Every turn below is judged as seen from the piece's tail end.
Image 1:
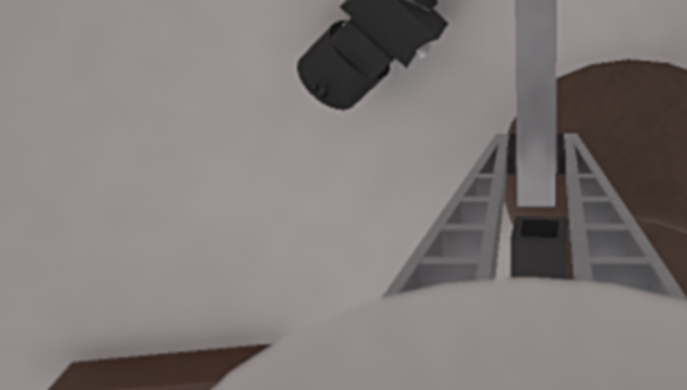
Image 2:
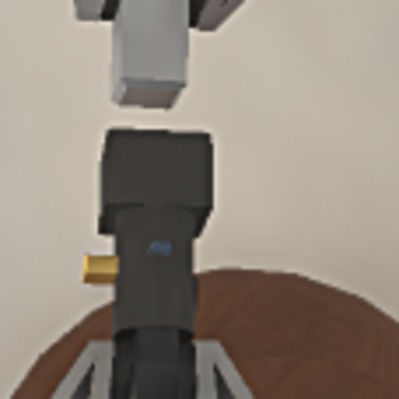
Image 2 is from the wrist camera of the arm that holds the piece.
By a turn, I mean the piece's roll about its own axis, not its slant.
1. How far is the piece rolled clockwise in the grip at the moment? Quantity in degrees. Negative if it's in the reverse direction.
6
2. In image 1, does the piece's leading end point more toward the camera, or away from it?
toward
